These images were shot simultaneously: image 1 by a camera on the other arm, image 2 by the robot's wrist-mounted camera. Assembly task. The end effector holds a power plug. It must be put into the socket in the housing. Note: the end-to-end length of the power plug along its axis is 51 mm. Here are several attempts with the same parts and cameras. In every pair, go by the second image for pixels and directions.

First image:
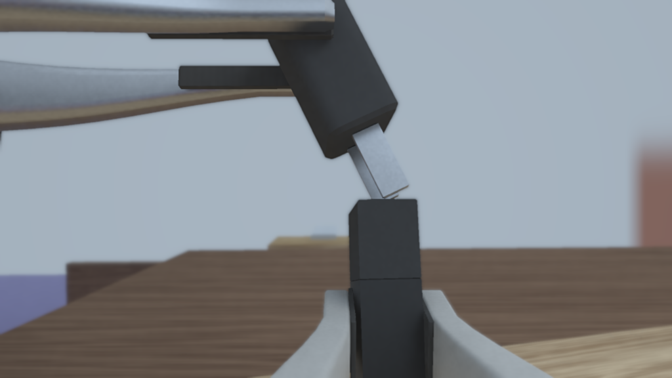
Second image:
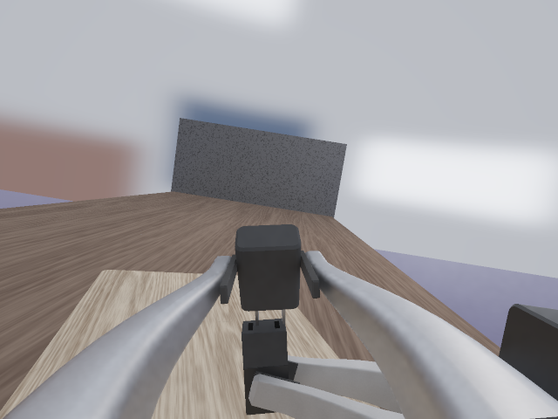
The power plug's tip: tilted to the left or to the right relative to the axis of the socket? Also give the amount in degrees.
0 deg
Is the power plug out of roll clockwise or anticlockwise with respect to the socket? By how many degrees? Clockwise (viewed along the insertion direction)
clockwise, 1 deg
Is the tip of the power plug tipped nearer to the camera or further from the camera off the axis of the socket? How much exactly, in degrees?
further, 25 deg
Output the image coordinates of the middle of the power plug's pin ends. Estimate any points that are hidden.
(270, 320)
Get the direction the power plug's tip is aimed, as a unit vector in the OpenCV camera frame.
[0.01, 0.86, 0.52]

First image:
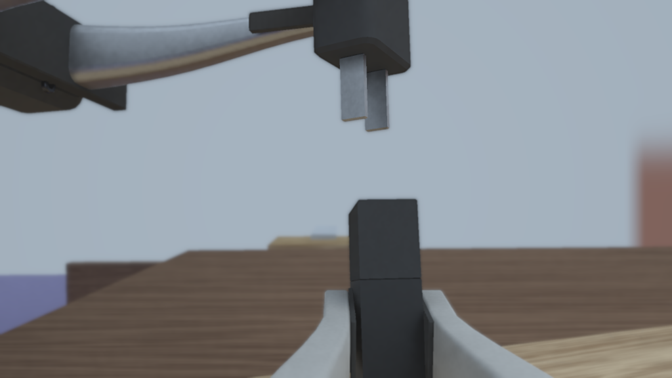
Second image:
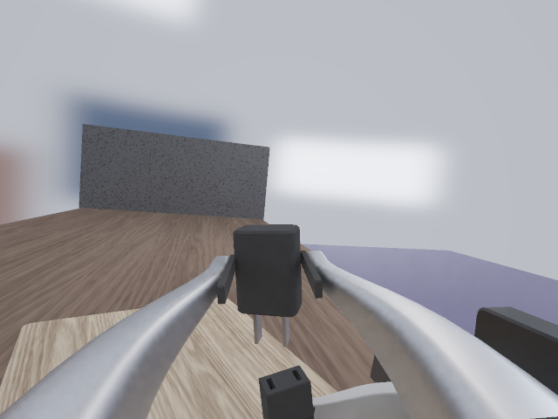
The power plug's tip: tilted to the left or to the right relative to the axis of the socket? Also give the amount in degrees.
left, 3 deg
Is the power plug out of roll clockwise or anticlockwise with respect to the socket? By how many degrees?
clockwise, 34 deg
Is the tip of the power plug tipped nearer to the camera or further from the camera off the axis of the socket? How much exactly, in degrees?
nearer, 1 deg
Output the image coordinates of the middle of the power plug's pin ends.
(272, 342)
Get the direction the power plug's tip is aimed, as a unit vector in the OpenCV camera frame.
[0.04, 0.99, 0.11]

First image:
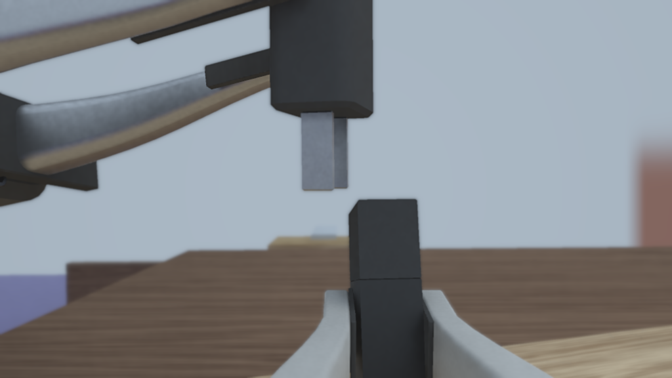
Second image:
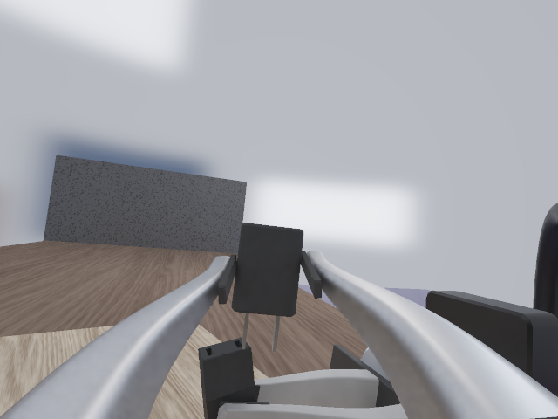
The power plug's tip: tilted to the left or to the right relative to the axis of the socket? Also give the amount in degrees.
left, 12 deg
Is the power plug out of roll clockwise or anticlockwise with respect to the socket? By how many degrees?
clockwise, 19 deg
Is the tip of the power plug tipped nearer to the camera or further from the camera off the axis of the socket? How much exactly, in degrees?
nearer, 3 deg
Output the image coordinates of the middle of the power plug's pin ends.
(258, 348)
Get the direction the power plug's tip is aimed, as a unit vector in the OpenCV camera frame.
[-0.11, 0.99, -0.08]

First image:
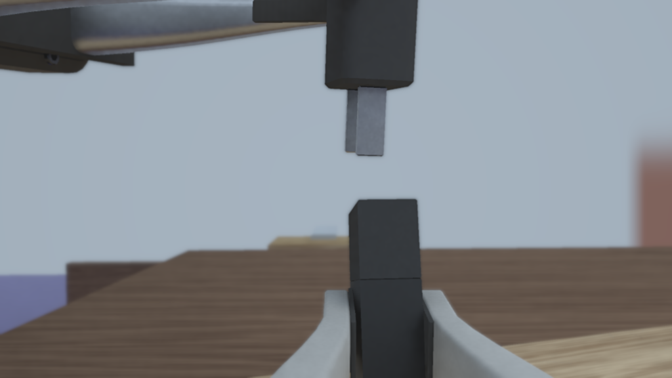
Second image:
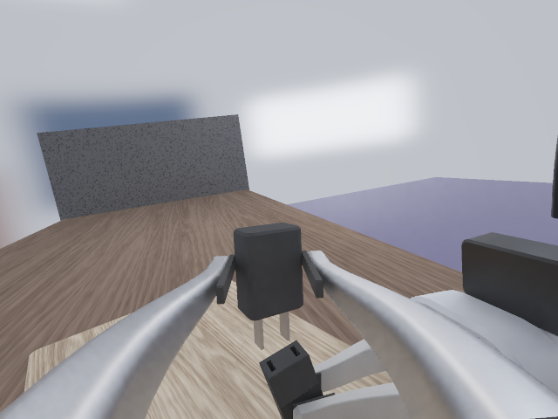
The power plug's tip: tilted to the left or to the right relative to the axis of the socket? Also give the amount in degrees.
left, 17 deg
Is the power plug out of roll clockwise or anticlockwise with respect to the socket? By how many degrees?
anticlockwise, 6 deg
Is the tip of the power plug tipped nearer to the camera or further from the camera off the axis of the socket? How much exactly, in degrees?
nearer, 5 deg
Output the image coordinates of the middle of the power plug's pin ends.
(272, 342)
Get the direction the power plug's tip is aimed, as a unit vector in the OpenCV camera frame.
[0.04, 0.99, 0.11]

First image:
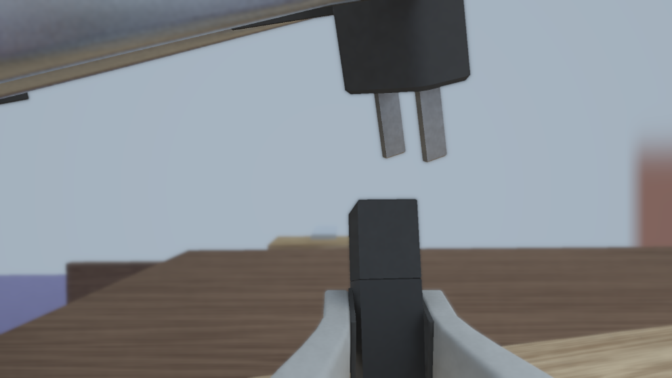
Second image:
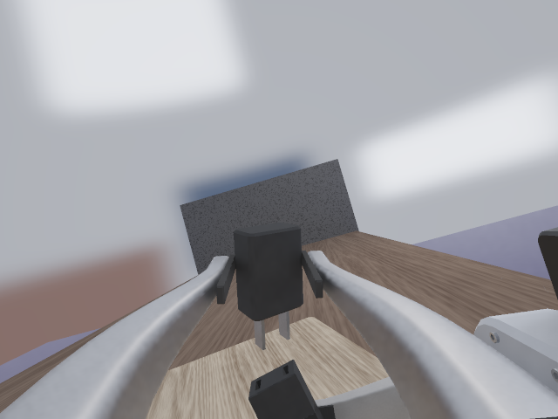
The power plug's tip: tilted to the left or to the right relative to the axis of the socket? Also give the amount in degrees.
left, 22 deg
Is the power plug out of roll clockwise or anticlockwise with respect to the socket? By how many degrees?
anticlockwise, 32 deg
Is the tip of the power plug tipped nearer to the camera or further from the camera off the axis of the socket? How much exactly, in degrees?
further, 15 deg
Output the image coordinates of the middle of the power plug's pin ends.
(272, 342)
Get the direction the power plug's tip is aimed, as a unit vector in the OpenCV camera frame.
[0.04, 0.99, 0.11]

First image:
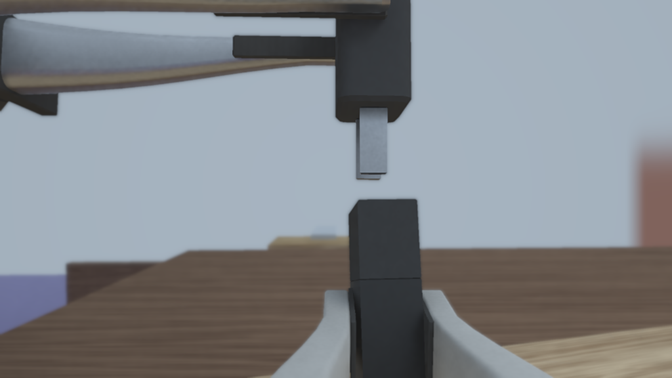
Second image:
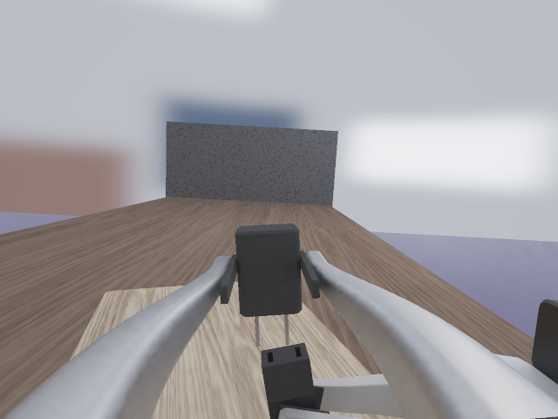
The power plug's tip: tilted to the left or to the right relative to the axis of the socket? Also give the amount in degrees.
left, 6 deg
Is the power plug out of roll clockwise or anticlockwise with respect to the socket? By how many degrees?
clockwise, 2 deg
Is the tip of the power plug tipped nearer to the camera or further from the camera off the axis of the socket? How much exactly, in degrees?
nearer, 1 deg
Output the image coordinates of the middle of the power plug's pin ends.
(272, 342)
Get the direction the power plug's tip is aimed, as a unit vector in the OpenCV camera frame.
[0.04, 0.99, 0.11]
